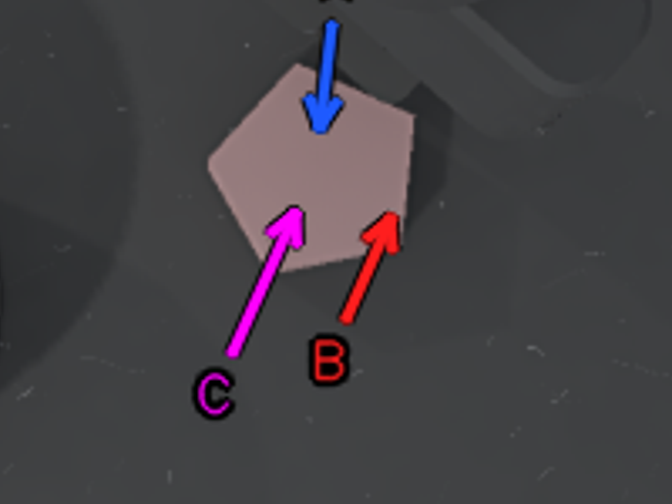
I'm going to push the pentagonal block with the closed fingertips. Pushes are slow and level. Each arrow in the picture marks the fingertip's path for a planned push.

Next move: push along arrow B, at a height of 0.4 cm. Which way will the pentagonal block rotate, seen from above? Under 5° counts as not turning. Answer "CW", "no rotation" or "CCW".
CCW
